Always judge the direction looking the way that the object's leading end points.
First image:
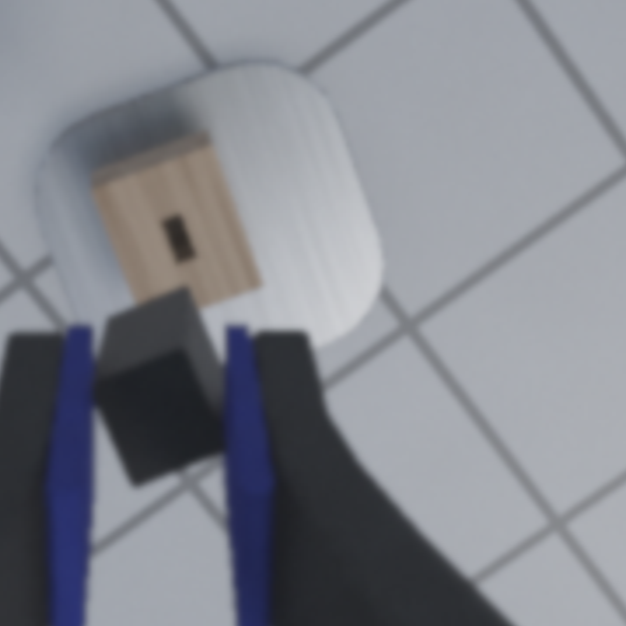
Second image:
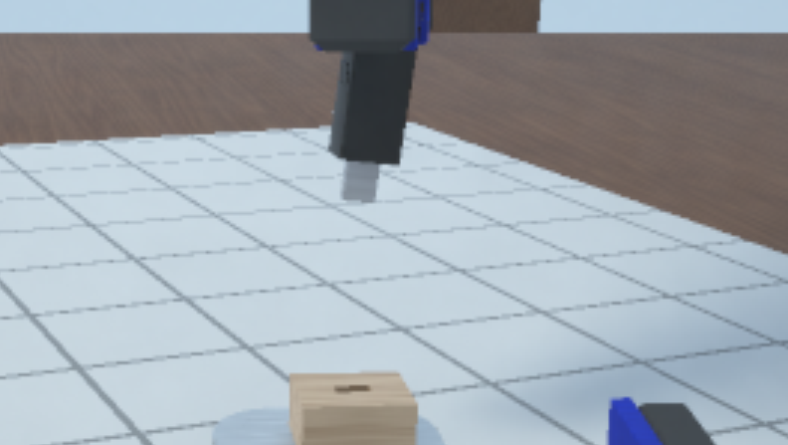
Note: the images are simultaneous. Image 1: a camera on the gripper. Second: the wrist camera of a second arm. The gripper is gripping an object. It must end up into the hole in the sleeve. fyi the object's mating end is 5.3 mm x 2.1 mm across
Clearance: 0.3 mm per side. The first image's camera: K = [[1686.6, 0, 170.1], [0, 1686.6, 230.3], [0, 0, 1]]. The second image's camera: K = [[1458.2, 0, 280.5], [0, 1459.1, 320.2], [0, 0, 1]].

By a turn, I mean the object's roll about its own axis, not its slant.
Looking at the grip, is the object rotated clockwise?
No
